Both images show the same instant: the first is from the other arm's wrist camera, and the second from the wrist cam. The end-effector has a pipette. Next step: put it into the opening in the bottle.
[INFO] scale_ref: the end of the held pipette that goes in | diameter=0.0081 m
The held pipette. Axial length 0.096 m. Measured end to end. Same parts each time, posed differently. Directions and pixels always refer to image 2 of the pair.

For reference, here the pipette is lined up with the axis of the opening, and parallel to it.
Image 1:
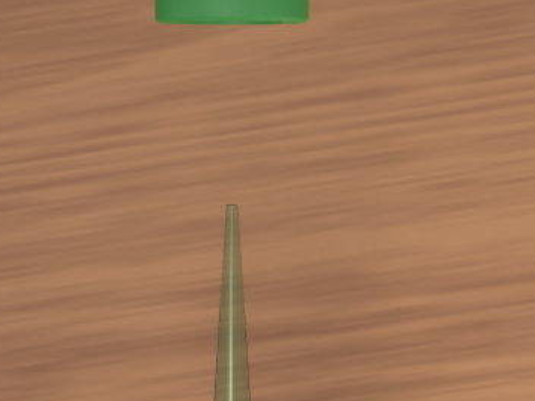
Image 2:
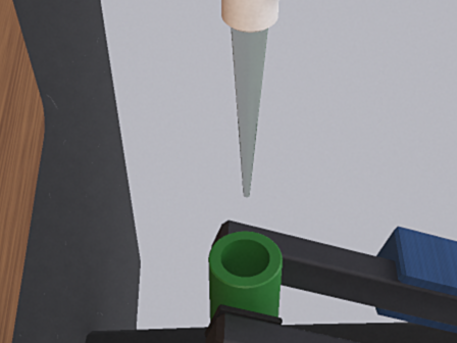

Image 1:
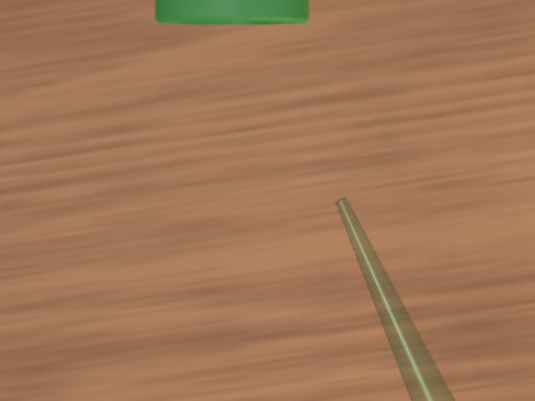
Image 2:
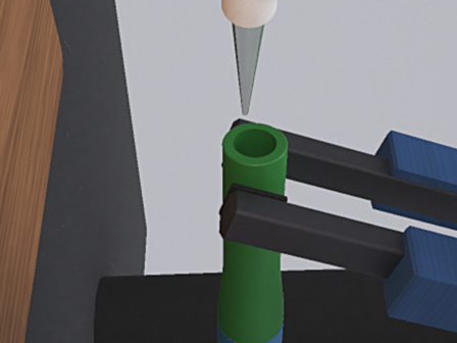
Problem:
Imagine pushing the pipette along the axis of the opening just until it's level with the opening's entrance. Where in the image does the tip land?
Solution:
x=244, y=175

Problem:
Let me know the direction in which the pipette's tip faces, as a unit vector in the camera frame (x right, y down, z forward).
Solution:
[-0.02, 0.41, 0.91]

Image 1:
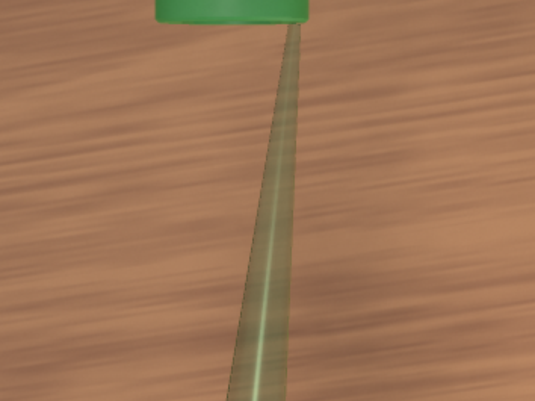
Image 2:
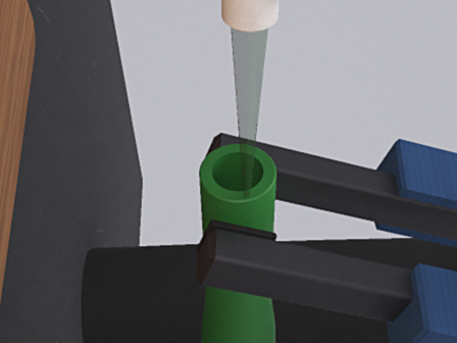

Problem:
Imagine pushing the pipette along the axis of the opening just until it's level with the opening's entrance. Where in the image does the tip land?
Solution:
x=246, y=195

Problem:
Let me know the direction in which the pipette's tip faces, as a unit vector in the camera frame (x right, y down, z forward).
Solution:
[-0.01, 0.76, 0.65]

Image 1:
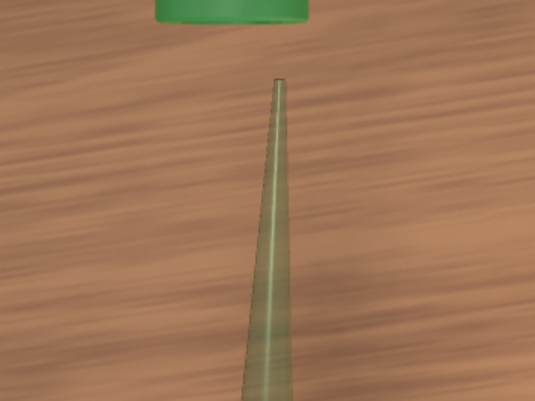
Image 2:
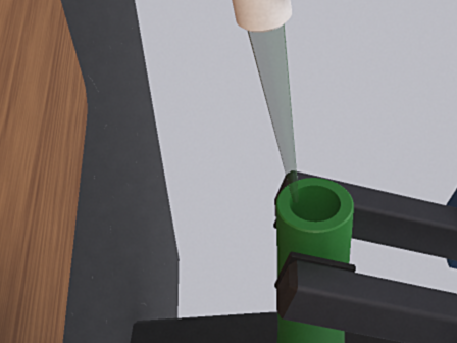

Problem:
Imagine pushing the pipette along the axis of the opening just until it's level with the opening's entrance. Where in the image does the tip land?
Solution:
x=295, y=221

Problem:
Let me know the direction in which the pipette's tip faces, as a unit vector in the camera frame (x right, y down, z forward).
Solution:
[0.17, 0.78, 0.61]
